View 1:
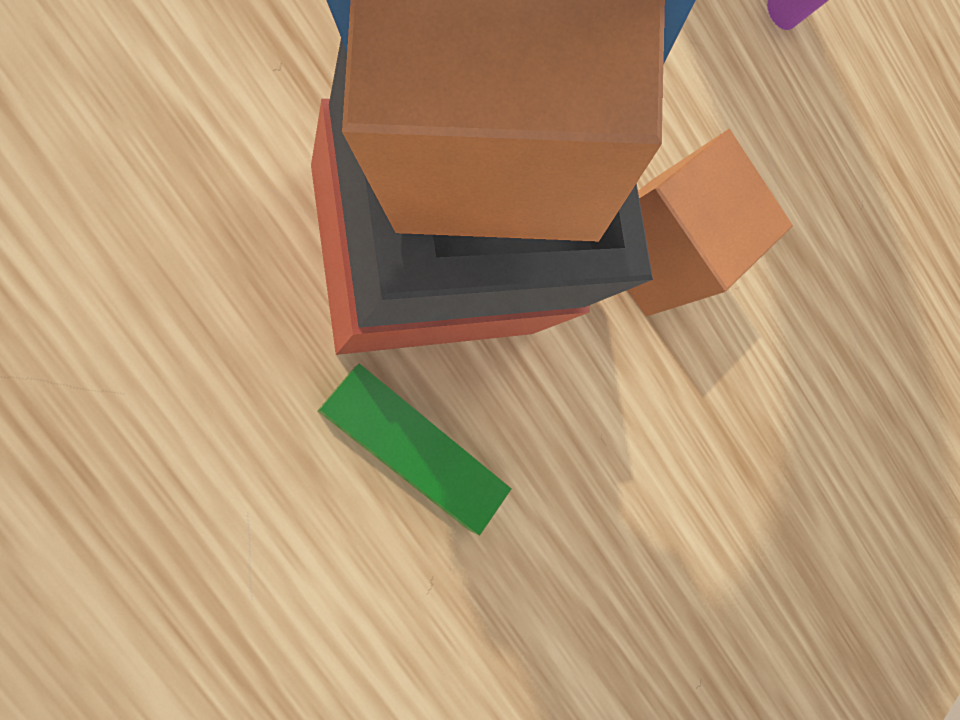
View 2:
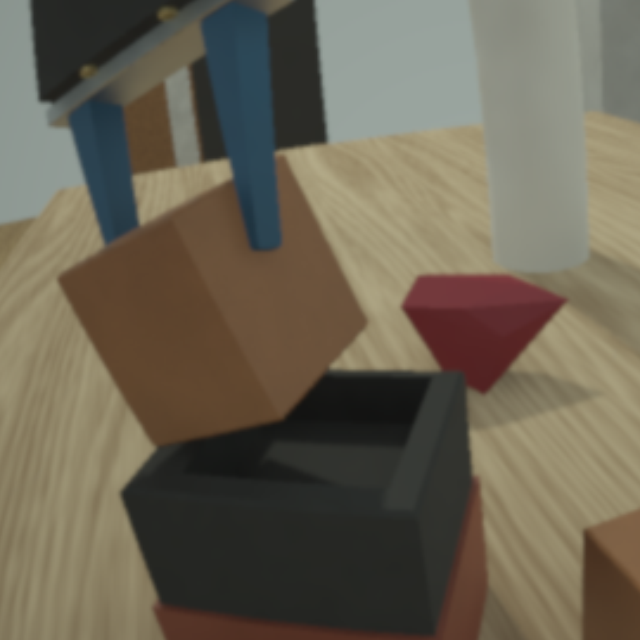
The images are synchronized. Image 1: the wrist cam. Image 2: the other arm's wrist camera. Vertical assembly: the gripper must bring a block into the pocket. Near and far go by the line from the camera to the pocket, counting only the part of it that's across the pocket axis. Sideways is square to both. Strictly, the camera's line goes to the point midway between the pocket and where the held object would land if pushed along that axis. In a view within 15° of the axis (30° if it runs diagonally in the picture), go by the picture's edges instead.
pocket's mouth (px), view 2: [314, 422]
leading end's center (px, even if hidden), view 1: [501, 140]
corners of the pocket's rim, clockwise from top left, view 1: [405, 43], [593, 59], [625, 248], [436, 257]
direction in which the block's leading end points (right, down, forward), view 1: [0.01, 0.08, 1.00]
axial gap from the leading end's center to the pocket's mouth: 12.5 mm
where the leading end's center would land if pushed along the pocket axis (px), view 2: [271, 427]
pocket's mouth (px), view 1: [520, 151]
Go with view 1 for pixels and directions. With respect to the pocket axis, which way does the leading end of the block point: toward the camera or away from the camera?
away
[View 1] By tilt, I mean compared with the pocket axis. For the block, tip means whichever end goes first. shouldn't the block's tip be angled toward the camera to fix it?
yes
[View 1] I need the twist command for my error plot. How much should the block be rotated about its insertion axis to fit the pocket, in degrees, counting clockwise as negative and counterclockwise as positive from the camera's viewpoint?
11.0°
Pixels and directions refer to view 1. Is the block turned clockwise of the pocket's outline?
Yes.
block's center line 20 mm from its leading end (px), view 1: [503, 95]
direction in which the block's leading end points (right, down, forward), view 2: [0.40, 0.87, 0.28]
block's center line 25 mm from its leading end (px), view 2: [216, 304]
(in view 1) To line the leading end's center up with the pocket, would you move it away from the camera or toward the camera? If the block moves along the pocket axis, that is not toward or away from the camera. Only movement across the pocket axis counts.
away
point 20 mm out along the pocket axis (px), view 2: [302, 356]
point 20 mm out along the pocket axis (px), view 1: [555, 112]
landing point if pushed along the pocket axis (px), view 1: [483, 163]
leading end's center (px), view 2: [262, 387]
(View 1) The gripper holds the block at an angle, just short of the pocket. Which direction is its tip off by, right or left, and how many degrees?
Right, 14.8 degrees
